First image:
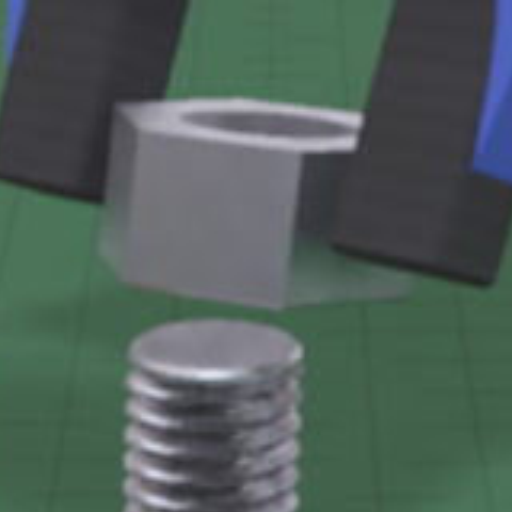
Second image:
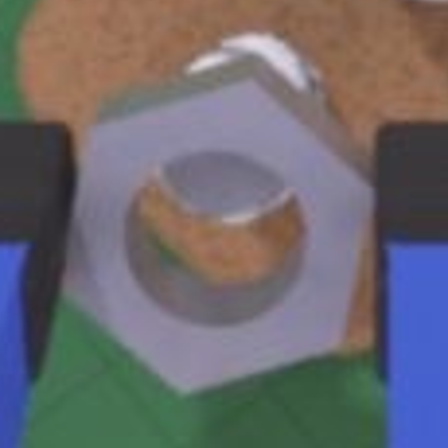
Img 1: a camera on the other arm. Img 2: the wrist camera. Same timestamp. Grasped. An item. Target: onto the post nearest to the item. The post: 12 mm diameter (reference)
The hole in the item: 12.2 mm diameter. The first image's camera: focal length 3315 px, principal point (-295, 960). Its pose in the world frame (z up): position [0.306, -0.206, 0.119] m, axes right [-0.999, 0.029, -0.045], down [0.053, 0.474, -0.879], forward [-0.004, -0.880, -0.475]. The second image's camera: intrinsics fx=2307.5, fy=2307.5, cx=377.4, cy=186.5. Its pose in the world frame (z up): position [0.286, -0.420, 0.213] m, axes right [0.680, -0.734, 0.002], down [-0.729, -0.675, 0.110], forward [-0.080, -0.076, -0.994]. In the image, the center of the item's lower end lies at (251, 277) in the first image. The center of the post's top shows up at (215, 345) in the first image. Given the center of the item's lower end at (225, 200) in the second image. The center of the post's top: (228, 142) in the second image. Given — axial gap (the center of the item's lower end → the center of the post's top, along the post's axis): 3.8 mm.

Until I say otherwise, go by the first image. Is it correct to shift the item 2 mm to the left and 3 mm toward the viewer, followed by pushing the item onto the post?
Not yet. Tilt the item's back end 4.8° to the left and 6.6° toward the viewer, pivoting on its leading end. Then make that move, and push it straight on.
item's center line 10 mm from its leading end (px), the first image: (269, 127)
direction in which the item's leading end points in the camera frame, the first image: [-0.06, 0.92, 0.38]
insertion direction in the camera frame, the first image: [0.04, 0.88, 0.47]
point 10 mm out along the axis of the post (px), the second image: (219, 156)
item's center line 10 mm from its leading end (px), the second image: (215, 238)
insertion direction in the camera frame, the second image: [0.00, -0.11, 0.99]
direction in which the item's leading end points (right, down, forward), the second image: [0.00, -0.25, 0.97]
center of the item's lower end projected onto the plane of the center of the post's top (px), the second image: (228, 194)
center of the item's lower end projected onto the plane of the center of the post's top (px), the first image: (249, 331)
